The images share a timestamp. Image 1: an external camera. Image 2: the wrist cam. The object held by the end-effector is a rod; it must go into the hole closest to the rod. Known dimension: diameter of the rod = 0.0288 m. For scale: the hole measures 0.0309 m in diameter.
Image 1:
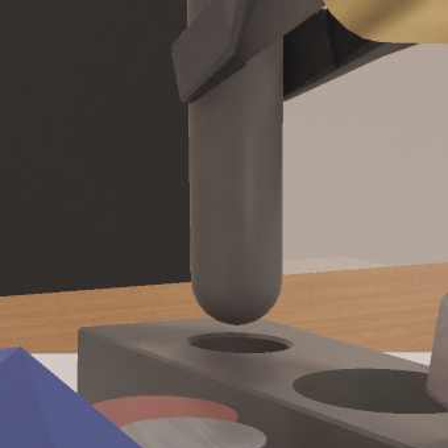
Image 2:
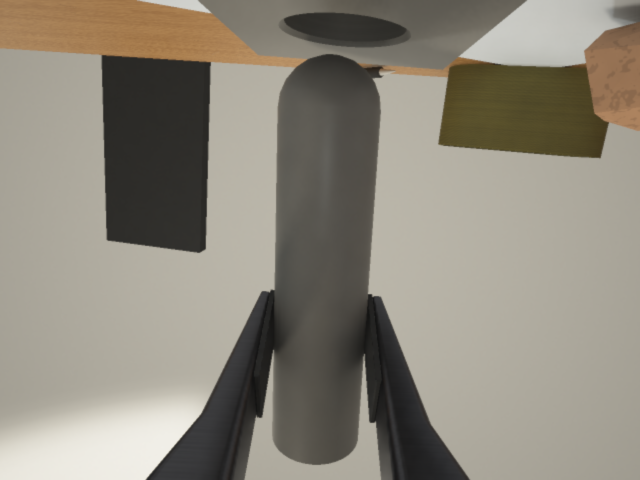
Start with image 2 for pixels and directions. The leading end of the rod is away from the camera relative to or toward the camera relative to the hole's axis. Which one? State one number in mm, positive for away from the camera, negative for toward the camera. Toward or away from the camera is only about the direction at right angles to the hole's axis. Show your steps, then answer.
Image 2: tip at (331, 56), hole at (344, 32)
Image 1: tip at (237, 323), hole at (240, 342)
Let g be the gap along the axis, d the offset away from image 2's camera, and s the offset to the right in image 2
s ≈ -2.8 mm
In image 2 it looks 6.1 mm out along the axis: 0.98 g + 0.22 d = 6.1
In image 1 it looks -1.2 mm across the axis (right is positive): -0.52 d - 0.85 s = -1.2
Solving: g = 4.7 mm, d = 6.9 mm
Answer: +6.9

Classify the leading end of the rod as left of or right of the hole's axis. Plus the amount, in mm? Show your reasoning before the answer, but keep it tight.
Tip at (331, 56), hole at (344, 32)
Gap along the axis ≈ 4.7 mm
Pushed straight in, it lands at (333, 37)
Its miss has a component of 10.7 px left
Scale that way ≈ 3.82 px/mm
Offset = 10.7 / 3.82 = 2.8 mm
Answer: left, 2.8 mm

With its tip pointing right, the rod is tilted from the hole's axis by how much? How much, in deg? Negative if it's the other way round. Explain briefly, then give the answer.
Tip at (331, 56)
50 mm back along its center line: (323, 235)
If it were straight, that would be at (316, 234)
The difference has a component of 7.7 px right
At about 3.35 px/mm, that's 7.7 / 3.35 = 2.3 mm
Its back end leans asin(2.3 / 50) = 3° that way, so its tip points left
Answer: -3

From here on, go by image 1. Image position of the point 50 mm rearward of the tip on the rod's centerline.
(236, 163)

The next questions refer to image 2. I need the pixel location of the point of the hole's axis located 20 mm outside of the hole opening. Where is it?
(336, 114)

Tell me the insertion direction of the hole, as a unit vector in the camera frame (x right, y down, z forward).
[0.09, -0.97, -0.23]

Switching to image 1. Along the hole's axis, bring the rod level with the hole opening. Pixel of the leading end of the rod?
(236, 337)

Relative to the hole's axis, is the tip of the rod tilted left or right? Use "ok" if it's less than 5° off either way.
ok

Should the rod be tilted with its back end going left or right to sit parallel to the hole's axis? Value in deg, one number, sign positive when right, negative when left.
+2

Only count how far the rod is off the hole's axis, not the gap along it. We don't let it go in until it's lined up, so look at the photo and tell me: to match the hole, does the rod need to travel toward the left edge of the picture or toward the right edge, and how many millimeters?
Toward the right edge, 1.2 mm

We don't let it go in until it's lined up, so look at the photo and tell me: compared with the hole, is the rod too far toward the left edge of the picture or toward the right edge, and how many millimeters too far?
Toward the left edge, 1.2 mm
